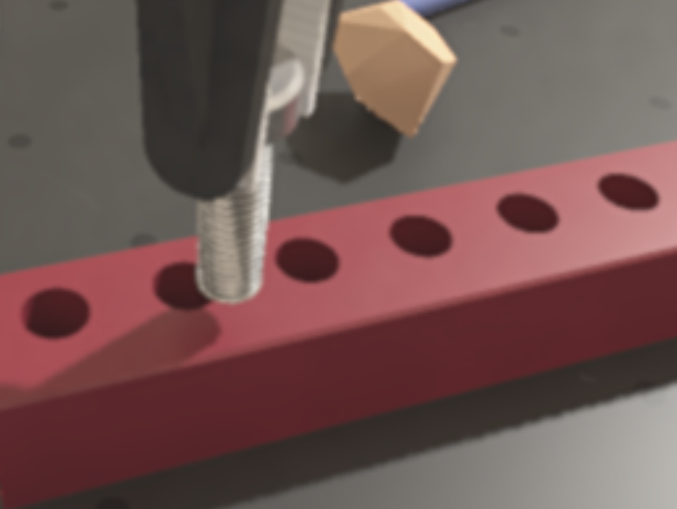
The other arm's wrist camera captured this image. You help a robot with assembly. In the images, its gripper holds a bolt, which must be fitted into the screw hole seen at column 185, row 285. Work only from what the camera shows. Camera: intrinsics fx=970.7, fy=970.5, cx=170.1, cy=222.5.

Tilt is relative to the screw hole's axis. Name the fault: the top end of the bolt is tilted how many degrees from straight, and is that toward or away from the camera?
5.8 degrees toward the camera
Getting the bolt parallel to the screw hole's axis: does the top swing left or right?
right
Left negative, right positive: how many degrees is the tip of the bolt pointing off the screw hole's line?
2.0°
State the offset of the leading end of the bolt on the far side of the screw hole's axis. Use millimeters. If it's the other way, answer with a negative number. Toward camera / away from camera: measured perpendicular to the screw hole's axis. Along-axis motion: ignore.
-3.7
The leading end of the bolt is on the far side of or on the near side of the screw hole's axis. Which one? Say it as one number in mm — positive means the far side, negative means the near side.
-3.7
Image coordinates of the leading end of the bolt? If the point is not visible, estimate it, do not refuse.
(229, 279)
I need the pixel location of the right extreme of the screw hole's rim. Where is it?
(219, 288)
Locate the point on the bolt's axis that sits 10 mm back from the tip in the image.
(231, 236)
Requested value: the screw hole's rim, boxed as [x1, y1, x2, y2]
[151, 261, 219, 310]
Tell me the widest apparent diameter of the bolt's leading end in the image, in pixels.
63
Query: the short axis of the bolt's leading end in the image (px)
49
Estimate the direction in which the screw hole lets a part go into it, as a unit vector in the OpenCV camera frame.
[-0.03, 0.74, 0.67]
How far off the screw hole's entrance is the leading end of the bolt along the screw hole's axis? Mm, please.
5.9 mm
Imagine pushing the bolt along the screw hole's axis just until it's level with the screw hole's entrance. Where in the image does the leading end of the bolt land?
(226, 306)
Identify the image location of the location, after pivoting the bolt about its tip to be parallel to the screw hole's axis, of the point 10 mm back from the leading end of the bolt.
(234, 231)
